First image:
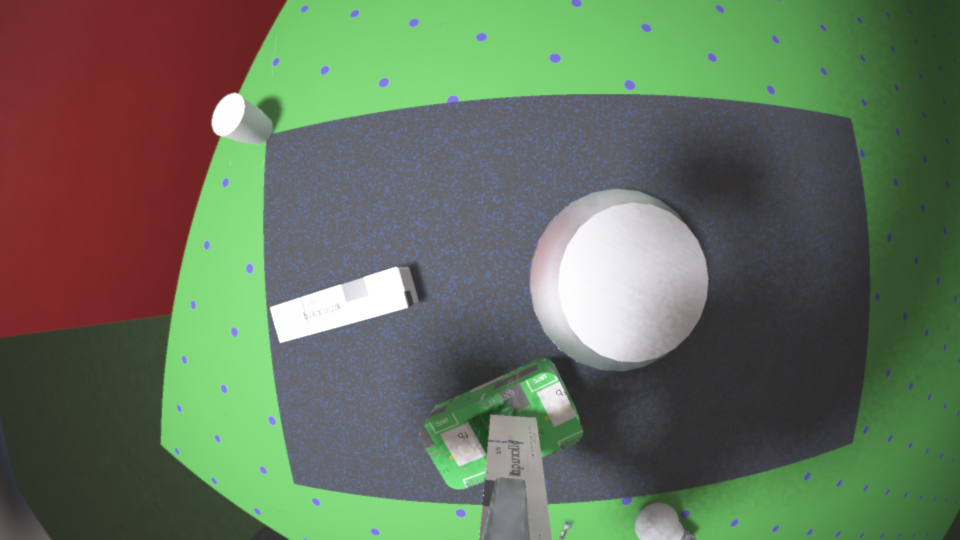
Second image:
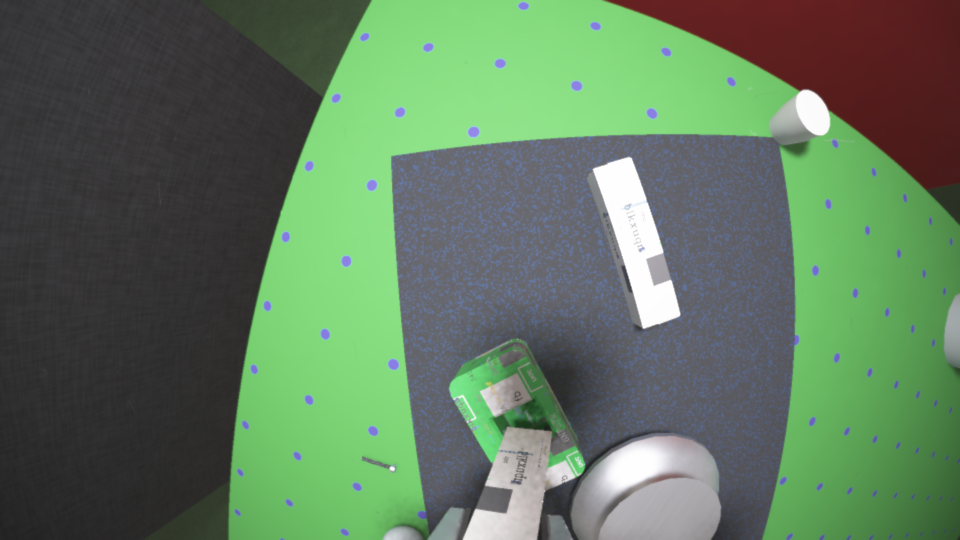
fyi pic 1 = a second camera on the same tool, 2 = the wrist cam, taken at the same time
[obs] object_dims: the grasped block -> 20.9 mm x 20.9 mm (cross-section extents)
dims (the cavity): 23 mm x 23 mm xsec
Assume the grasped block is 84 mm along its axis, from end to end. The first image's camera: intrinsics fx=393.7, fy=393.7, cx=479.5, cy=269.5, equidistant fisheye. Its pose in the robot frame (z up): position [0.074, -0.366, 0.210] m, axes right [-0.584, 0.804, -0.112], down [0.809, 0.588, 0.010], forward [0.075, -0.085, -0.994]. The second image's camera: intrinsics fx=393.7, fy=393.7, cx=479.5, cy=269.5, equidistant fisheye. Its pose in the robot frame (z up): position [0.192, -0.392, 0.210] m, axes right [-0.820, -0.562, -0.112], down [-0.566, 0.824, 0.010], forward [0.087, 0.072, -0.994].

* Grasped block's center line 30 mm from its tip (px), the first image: (511, 471)
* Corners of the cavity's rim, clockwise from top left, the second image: (492, 419), (534, 399), (555, 437), (514, 456)
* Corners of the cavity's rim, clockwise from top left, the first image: (466, 421), (508, 402), (529, 441), (487, 458)
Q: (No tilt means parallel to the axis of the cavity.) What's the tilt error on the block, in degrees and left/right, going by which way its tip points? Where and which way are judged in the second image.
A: 6° right
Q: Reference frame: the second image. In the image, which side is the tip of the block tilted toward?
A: Right
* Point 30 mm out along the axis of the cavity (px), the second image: (523, 457)
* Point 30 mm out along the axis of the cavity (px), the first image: (492, 459)
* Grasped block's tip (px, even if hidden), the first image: (511, 434)
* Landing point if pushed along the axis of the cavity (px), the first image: (511, 428)
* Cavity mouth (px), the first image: (497, 431)
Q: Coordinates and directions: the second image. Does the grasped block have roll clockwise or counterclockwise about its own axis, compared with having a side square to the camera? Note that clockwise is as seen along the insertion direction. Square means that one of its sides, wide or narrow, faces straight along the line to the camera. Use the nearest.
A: Counterclockwise
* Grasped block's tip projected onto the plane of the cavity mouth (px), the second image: (527, 441)
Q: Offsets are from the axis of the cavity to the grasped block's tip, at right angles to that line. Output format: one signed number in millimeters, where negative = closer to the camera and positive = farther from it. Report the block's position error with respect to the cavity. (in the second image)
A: 7
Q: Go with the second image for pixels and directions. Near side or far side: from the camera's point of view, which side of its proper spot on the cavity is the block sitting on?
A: Far side
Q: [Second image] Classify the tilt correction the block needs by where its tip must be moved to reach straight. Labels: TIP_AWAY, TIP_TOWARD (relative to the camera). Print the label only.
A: TIP_AWAY
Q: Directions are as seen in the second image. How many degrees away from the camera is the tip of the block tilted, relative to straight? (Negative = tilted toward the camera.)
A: -3°
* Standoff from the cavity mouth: 7 mm
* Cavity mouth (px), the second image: (524, 429)
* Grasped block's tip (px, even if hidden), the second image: (527, 447)
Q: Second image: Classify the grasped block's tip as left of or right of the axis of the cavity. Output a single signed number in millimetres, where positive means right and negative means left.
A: 2
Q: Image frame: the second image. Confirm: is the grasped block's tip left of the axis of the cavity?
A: No
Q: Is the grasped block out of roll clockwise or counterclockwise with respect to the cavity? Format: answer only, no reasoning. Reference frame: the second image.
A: Clockwise
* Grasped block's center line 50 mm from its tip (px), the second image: (512, 510)
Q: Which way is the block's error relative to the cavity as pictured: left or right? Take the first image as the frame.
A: Right
